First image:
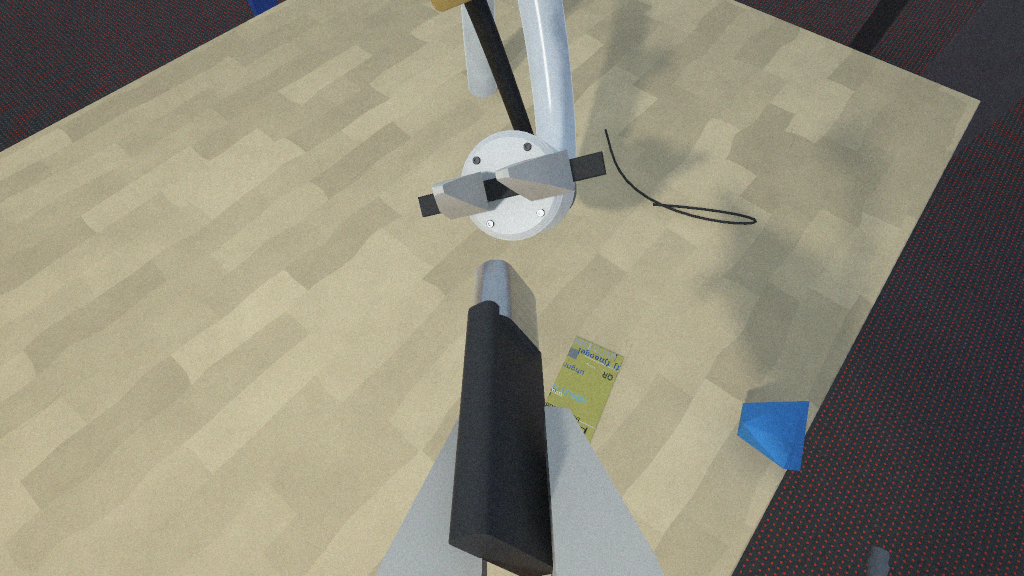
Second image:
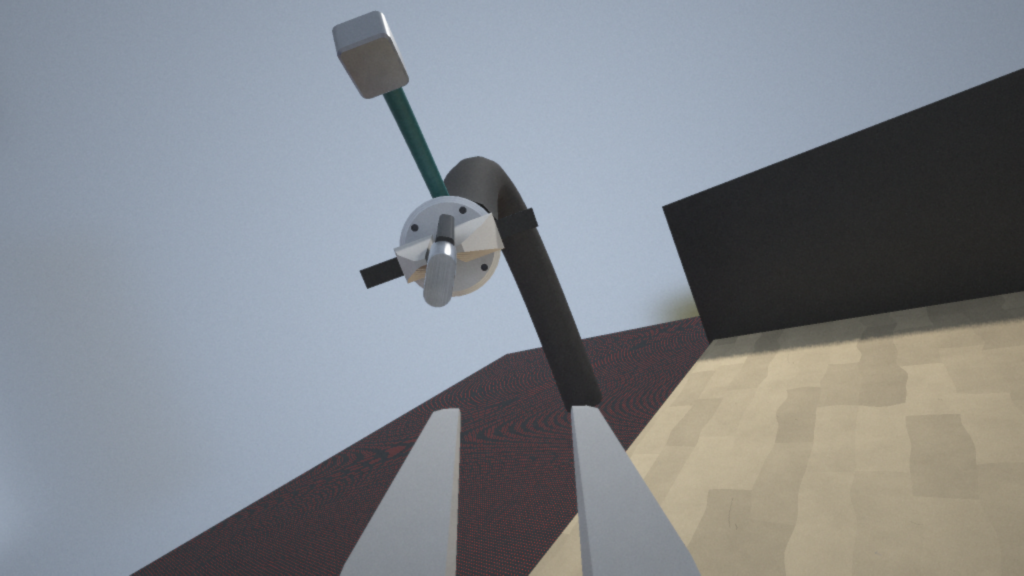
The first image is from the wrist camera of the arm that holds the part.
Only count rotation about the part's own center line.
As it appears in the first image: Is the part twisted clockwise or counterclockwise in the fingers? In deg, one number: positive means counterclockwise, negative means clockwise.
+31
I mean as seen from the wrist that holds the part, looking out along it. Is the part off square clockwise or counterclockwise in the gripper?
Counterclockwise
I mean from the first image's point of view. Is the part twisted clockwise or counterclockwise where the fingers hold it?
Counterclockwise
